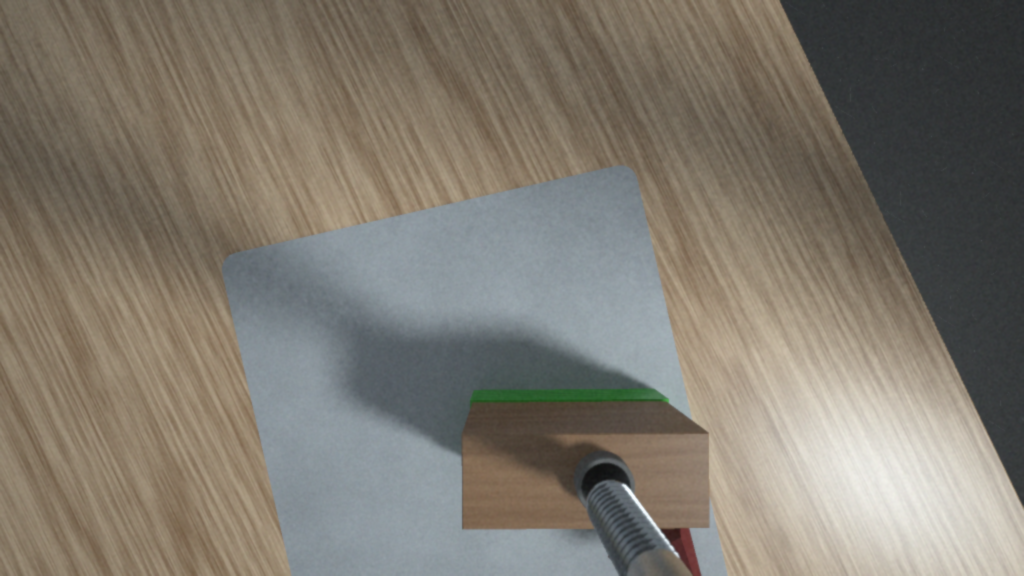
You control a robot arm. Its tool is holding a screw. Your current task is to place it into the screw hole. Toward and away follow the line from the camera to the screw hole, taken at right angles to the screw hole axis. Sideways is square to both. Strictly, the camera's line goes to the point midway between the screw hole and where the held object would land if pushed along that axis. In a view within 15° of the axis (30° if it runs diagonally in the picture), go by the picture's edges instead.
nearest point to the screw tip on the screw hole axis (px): (612, 501)
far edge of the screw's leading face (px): (617, 521)
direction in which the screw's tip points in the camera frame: [-0.13, -0.08, 0.99]
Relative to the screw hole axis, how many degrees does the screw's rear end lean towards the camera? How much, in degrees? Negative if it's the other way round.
-7
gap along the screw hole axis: 11.5 mm
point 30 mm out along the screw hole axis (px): (626, 530)
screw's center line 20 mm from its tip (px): (631, 538)
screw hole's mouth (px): (606, 487)
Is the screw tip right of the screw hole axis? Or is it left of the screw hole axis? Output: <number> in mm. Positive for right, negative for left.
-1.4
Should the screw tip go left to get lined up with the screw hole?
no
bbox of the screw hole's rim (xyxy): [581, 462, 630, 511]
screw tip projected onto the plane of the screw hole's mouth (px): (601, 487)
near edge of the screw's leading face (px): (599, 483)
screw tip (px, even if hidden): (608, 502)
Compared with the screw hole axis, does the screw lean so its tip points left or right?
left
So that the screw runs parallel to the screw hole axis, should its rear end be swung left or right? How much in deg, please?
5° left
